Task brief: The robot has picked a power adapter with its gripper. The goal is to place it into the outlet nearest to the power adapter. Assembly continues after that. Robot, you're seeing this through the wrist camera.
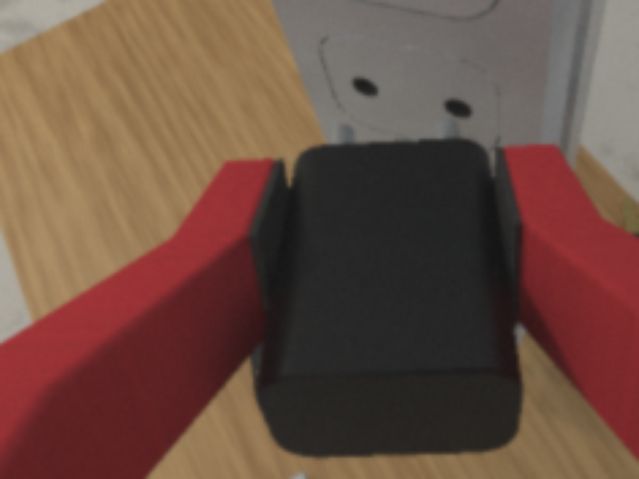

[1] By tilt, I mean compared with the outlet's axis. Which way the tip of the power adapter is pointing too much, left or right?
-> It points too much to the left.

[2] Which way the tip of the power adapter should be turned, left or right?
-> It should be turned to the right.

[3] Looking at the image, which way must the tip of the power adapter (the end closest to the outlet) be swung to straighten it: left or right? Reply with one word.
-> right

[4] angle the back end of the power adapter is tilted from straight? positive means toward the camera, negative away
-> +25°

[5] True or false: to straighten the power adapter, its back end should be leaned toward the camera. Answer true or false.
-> false
